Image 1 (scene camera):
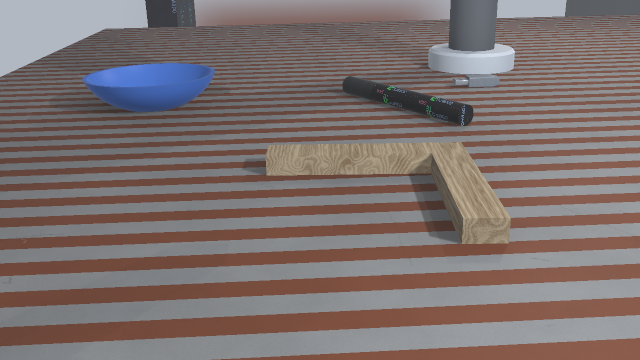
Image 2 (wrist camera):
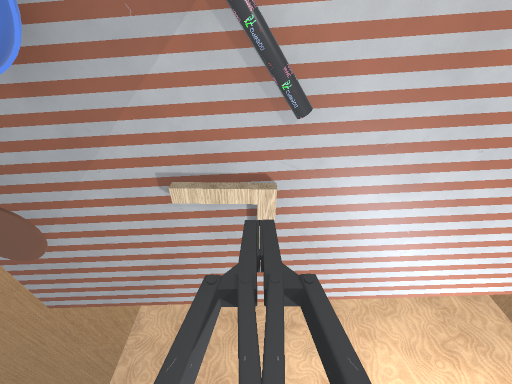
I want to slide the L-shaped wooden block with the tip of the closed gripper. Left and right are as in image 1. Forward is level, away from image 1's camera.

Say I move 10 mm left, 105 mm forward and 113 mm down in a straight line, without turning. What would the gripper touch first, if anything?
The marker
